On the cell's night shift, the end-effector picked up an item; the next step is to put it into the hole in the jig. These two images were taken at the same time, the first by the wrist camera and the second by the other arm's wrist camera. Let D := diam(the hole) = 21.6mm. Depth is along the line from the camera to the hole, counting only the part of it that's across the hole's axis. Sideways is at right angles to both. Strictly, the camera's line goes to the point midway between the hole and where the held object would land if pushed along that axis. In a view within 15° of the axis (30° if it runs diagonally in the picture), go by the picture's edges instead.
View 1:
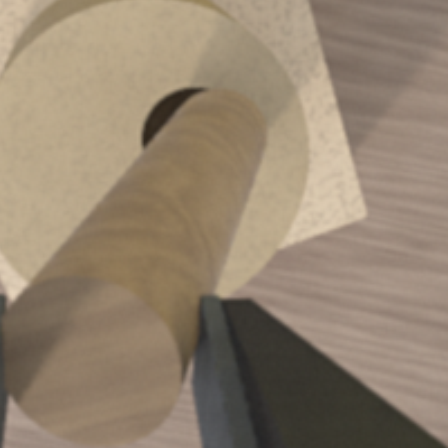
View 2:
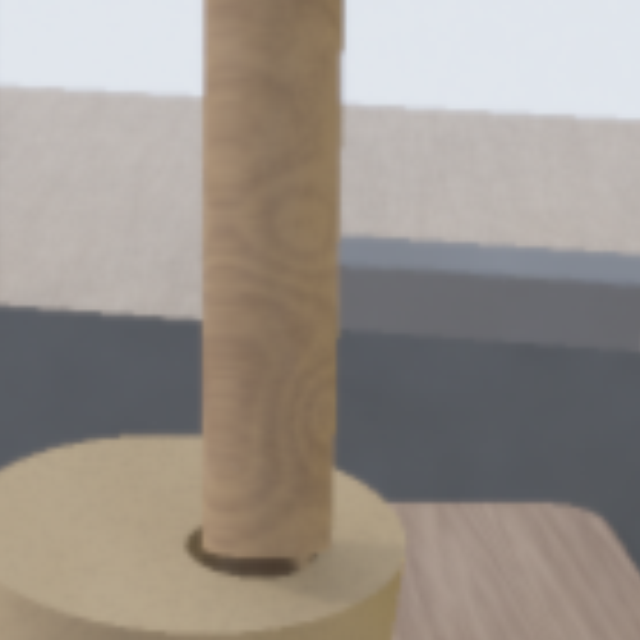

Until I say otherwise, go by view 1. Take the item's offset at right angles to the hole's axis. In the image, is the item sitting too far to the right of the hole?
Yes
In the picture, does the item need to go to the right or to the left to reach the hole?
It needs to go to the left.
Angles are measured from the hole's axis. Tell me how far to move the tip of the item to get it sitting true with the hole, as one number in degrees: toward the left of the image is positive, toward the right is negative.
14°
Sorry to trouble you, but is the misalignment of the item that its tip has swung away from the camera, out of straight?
Yes
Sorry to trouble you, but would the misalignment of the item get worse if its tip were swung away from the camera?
Yes
